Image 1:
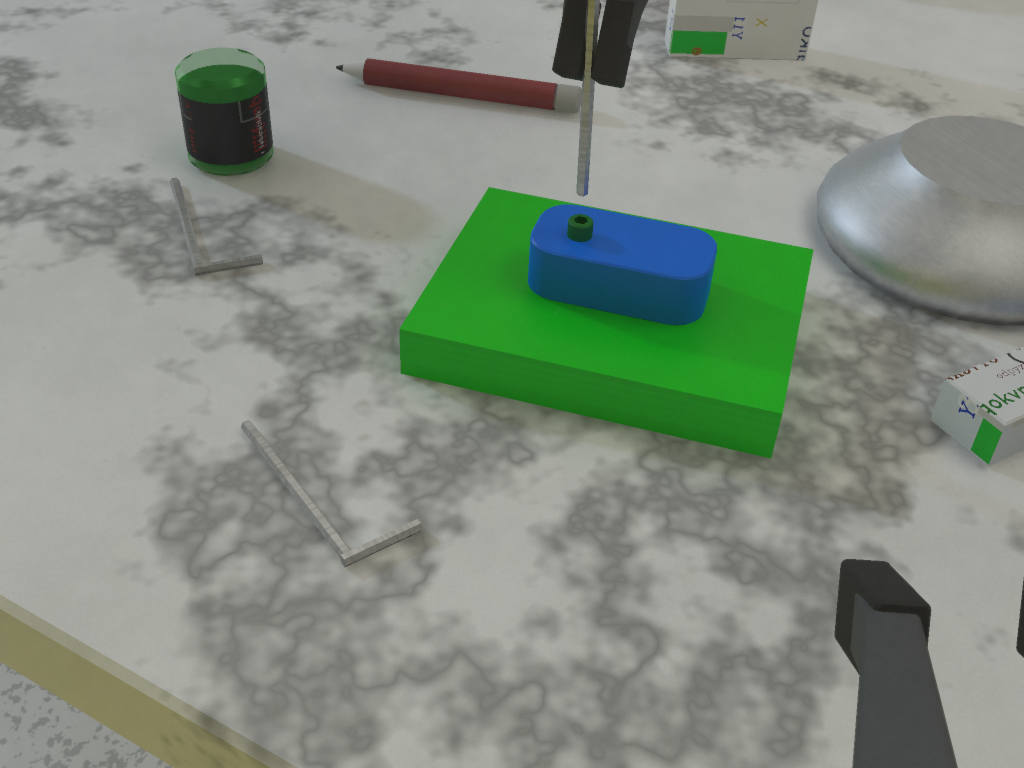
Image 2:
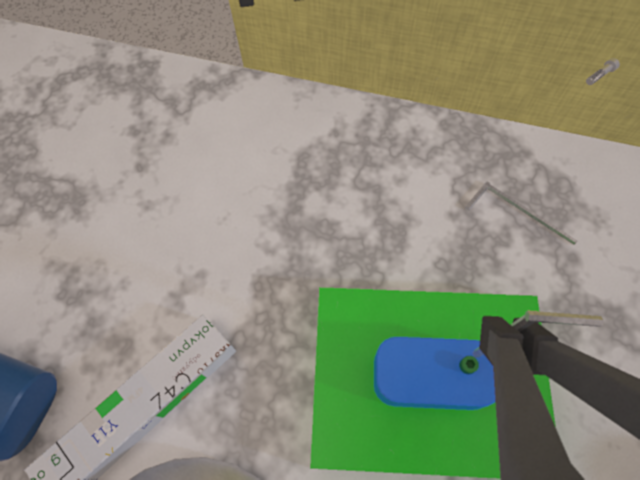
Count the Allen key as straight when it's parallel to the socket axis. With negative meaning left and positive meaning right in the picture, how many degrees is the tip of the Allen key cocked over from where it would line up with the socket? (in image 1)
2°
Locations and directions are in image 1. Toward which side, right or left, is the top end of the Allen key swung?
left
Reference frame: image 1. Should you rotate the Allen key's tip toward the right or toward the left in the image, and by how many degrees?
Toward the left, 2°
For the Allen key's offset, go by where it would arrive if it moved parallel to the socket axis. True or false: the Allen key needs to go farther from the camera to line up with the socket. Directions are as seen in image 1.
True
